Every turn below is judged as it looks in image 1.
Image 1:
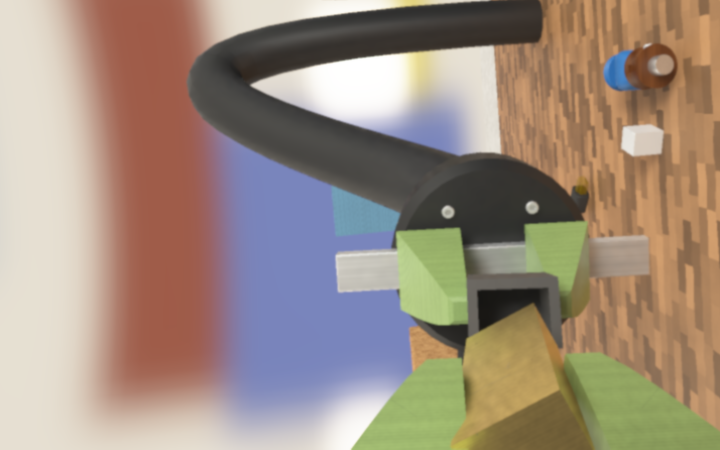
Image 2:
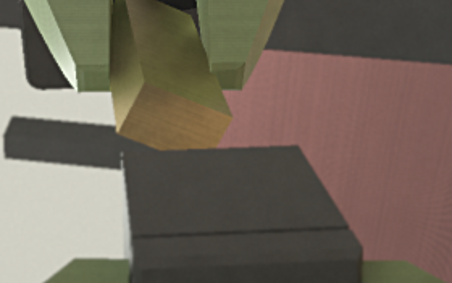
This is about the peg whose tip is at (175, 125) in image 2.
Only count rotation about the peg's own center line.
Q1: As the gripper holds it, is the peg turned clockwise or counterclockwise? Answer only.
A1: counterclockwise
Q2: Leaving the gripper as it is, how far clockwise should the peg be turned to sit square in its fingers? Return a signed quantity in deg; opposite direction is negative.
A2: 27
